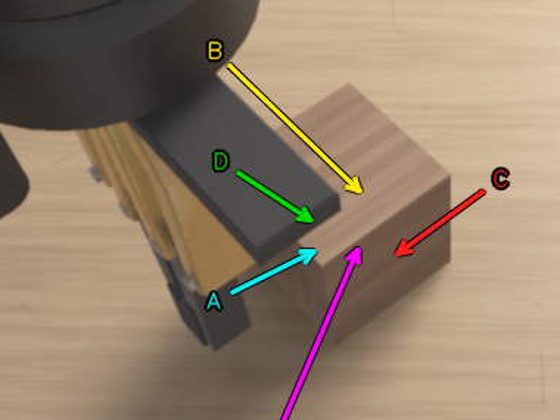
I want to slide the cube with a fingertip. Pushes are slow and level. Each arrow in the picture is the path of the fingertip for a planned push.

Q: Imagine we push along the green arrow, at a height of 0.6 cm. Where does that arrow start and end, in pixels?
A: From [238, 172] to [310, 220]

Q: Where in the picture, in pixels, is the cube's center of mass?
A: [343, 215]

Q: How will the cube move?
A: It slides along with almost no turn.
